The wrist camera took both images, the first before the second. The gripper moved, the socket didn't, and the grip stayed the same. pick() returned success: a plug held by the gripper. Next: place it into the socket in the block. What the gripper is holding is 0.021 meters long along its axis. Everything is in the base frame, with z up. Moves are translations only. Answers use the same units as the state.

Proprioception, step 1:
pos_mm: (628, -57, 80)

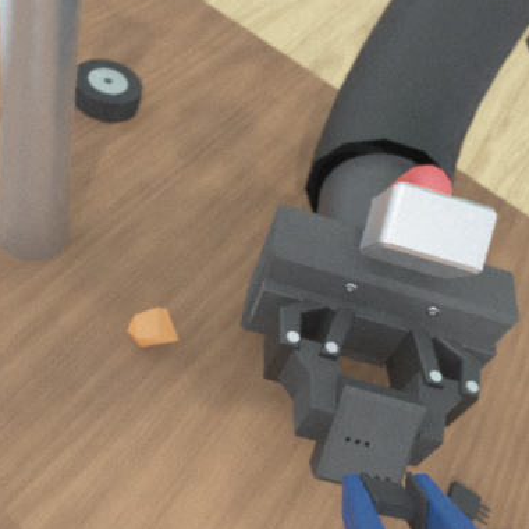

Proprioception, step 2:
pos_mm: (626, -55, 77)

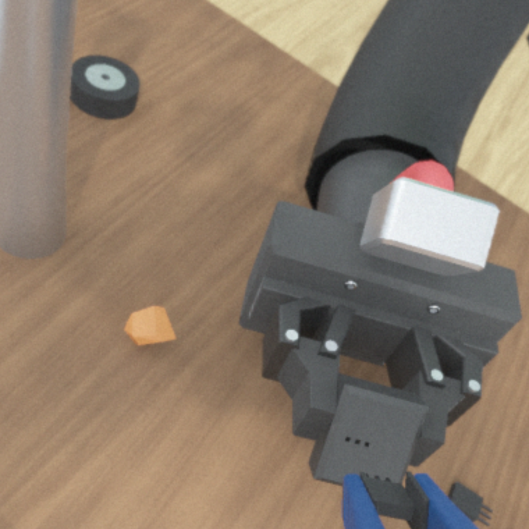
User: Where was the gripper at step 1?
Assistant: (628, -57, 80)
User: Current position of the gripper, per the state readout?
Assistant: (626, -55, 77)
